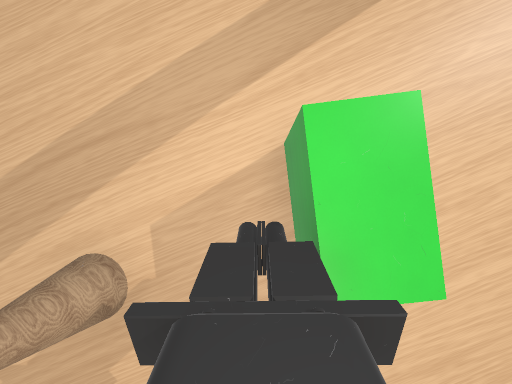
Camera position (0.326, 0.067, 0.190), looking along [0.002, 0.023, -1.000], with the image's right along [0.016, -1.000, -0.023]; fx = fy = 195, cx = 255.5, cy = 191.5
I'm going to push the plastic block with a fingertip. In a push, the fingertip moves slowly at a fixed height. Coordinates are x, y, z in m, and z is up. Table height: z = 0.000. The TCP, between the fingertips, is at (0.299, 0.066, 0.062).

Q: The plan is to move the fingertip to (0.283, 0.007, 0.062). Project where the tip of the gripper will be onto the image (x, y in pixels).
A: (351, 261)

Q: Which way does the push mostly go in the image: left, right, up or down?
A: right

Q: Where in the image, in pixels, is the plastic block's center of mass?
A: (341, 198)

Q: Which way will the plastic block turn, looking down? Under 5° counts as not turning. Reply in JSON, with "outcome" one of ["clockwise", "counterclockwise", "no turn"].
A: {"outcome": "counterclockwise"}

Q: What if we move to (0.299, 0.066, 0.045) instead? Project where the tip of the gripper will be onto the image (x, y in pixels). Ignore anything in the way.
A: (261, 229)

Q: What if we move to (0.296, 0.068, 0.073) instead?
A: (258, 243)

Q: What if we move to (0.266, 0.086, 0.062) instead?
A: (230, 283)

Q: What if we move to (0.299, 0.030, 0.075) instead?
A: (323, 240)
